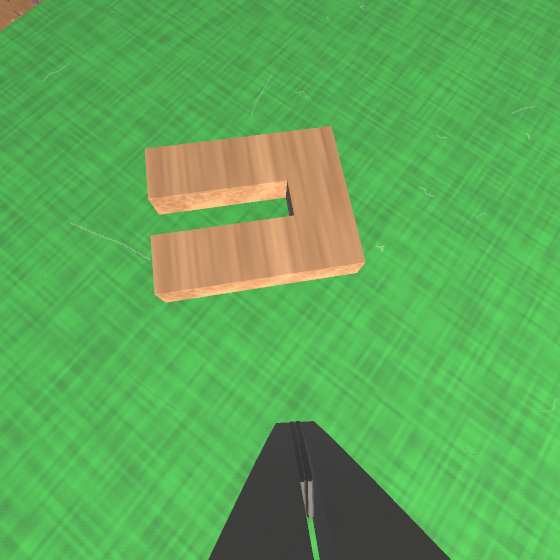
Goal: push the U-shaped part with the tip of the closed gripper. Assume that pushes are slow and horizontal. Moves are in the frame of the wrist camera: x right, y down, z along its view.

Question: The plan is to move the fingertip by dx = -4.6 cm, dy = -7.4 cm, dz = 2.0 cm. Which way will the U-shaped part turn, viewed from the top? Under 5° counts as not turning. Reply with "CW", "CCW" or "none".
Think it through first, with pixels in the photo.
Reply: The push goes from [295, 434] to [200, 267].
In the photo, it goes mostly up.
The center of mass is at [257, 210].
The push's line passes left of the center of mass.
Pushing up, left of the center of mass, turns it clockwise.
Answer: CW

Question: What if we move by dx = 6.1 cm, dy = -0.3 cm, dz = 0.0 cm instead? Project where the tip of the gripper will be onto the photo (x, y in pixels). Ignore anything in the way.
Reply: [435, 428]
